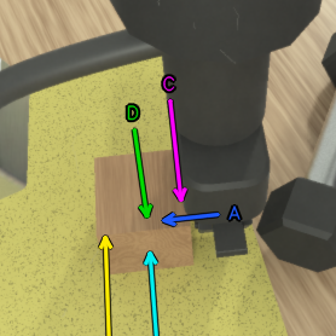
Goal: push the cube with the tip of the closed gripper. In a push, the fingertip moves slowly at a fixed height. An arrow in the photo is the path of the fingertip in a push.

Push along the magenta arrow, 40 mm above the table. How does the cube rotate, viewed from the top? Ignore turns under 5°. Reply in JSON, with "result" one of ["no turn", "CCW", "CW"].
{"result": "CW"}
